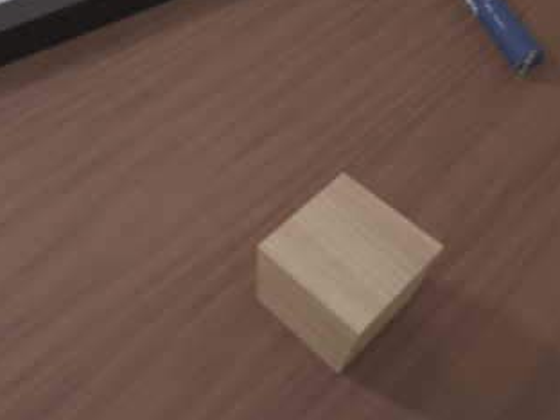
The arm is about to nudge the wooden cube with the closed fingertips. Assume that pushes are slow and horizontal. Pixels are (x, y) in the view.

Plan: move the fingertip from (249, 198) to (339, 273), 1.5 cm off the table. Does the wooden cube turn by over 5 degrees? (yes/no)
yes
